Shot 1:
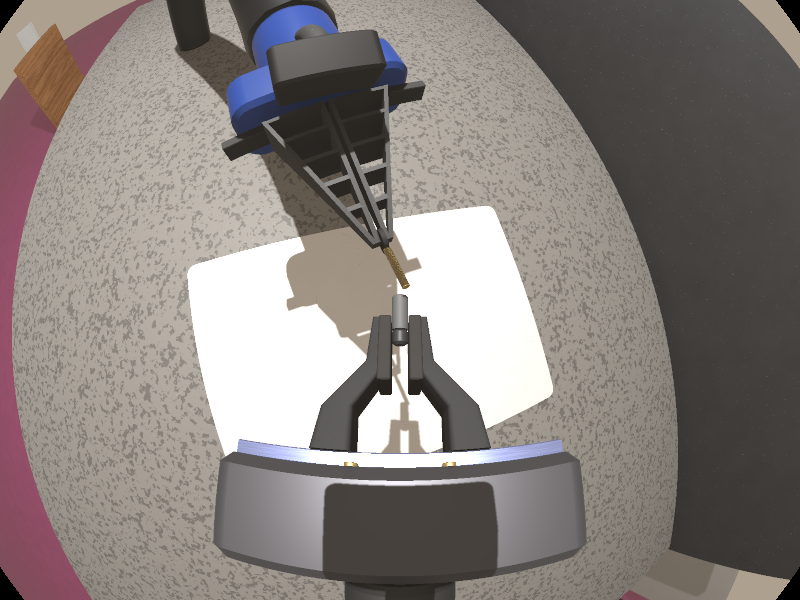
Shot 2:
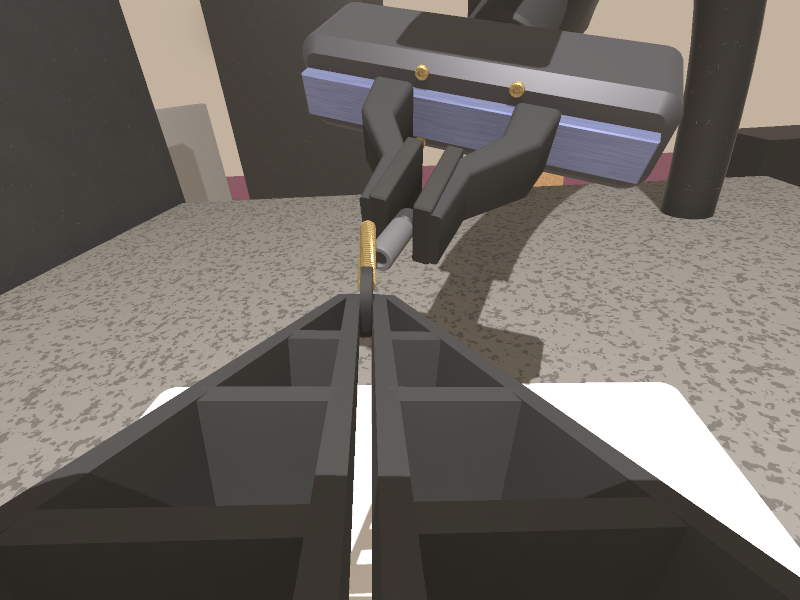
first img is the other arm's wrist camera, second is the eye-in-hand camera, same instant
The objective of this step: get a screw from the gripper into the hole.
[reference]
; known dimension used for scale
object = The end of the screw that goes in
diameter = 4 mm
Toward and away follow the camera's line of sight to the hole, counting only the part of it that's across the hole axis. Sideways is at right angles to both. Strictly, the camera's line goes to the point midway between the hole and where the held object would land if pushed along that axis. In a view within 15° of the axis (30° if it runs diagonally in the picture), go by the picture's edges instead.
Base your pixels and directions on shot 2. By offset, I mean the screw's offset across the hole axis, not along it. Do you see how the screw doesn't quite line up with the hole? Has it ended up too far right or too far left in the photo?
It's ended up too far left.
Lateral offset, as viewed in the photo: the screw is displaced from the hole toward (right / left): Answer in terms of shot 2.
Left
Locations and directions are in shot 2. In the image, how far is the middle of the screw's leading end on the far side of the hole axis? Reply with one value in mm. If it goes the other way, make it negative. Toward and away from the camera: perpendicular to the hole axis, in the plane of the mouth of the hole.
-7
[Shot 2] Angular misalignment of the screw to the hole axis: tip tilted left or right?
left
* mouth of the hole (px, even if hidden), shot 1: (399, 296)
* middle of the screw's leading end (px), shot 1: (406, 287)
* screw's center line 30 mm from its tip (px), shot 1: (380, 237)
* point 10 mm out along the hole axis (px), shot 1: (399, 278)
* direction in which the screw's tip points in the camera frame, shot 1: [0.41, 0.84, -0.35]
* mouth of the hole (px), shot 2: (378, 259)
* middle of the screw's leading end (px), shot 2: (367, 227)
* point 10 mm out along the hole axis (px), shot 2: (362, 280)
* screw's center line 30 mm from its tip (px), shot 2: (366, 311)
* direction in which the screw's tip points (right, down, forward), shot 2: [-0.05, -0.68, 0.74]
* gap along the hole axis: 1 mm
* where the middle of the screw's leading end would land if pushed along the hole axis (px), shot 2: (369, 225)
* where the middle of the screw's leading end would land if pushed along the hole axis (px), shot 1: (406, 288)
